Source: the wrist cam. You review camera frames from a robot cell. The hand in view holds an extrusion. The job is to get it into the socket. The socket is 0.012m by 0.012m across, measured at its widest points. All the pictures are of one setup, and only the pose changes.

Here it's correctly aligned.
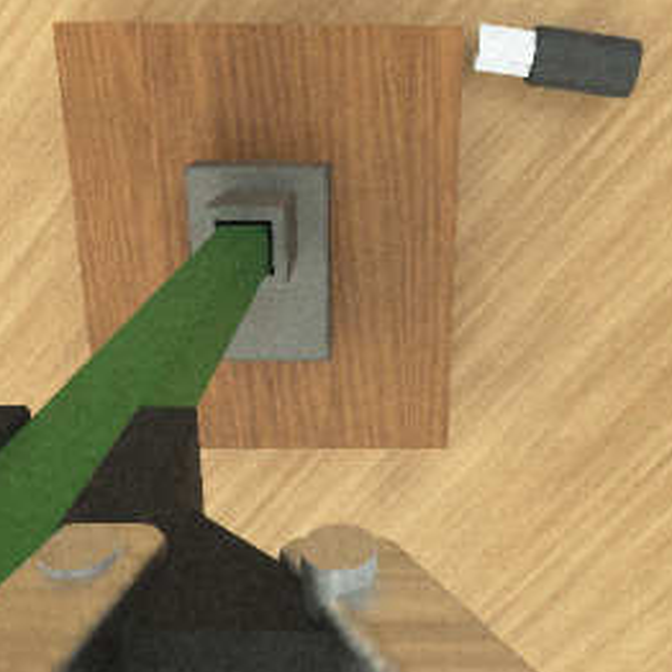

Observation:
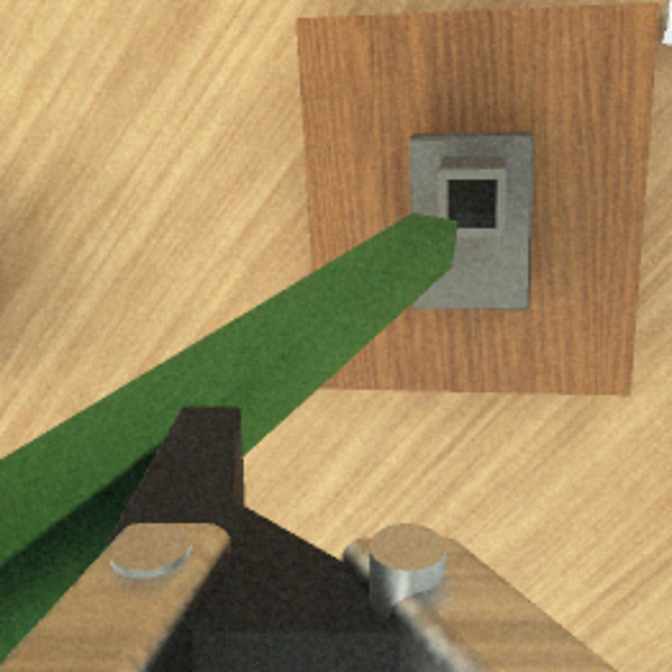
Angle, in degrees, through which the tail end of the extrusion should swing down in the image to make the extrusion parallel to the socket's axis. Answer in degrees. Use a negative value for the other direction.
-1
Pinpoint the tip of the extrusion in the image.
(431,240)
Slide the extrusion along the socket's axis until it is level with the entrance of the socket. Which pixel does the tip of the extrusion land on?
(441,206)
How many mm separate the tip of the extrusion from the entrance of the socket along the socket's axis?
Hard to tell when looking along the axis: probably 25 to 44 mm. A side view would settle it.

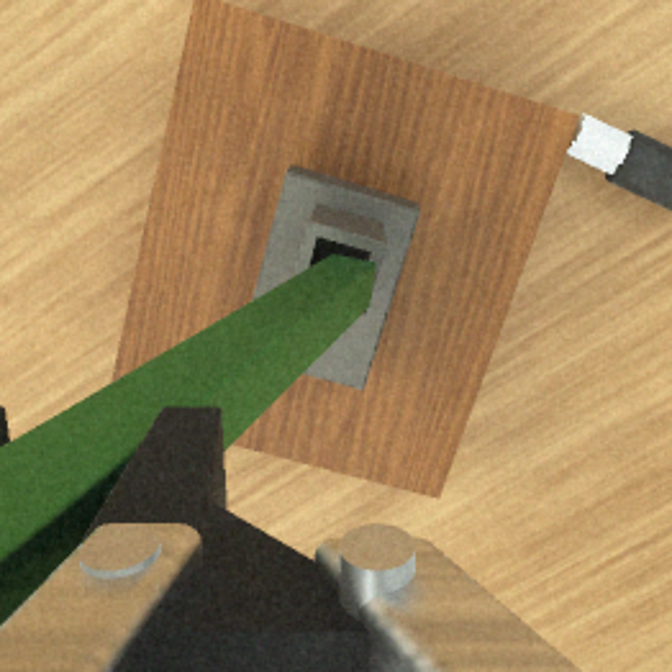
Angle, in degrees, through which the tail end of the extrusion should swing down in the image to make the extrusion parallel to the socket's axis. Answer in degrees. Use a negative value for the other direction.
4
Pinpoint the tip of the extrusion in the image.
(350,281)
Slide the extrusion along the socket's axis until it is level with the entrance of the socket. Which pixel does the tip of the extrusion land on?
(350,276)
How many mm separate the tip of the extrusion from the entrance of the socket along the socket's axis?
Hard to tell when looking along the axis: probably 0 to 11 mm. A side view would settle it.

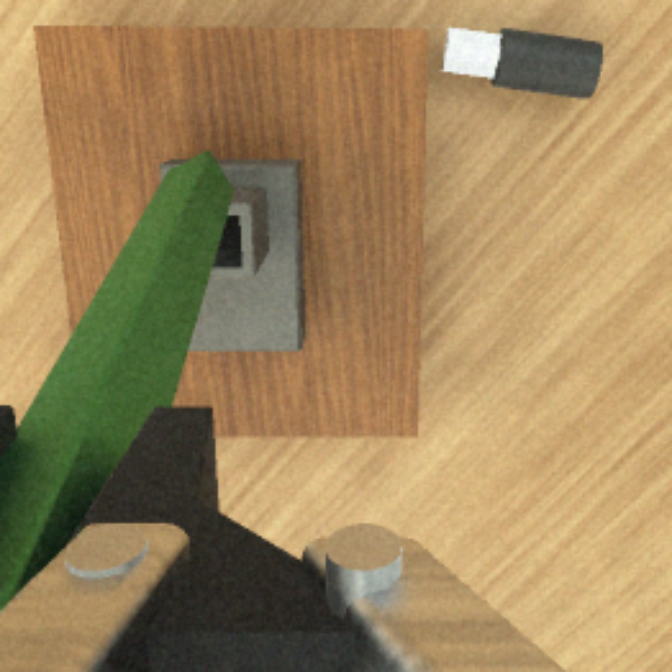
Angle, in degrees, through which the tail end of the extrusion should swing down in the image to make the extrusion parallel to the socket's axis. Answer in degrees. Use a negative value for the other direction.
-9
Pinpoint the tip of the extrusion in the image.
(201,182)
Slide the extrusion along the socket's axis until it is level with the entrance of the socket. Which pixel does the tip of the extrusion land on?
(211,175)
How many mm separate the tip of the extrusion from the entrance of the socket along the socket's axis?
10.4 mm
